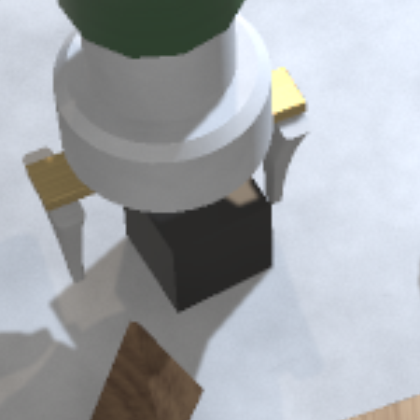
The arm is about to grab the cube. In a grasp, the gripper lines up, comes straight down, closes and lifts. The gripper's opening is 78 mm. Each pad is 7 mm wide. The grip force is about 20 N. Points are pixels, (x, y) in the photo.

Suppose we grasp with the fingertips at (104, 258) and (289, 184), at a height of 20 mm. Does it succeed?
Yes
